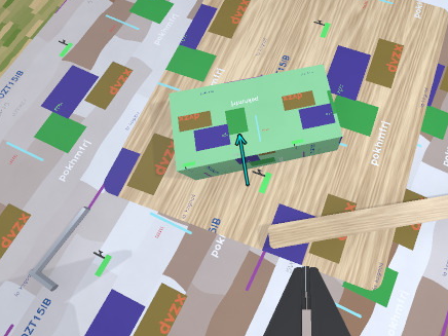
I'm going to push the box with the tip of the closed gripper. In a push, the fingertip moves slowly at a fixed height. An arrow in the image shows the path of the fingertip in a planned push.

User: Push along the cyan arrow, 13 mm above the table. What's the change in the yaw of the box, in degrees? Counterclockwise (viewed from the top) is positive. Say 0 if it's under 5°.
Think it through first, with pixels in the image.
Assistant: The push goes from (247, 184) to (239, 135).
In the image, it goes mostly up.
The center of mass is at (258, 123). Projected to the push's height, it's at (259, 127).
The push's line passes left of the center of mass.
Pushing up, left of the center of mass, turns it clockwise.
Answer: -19
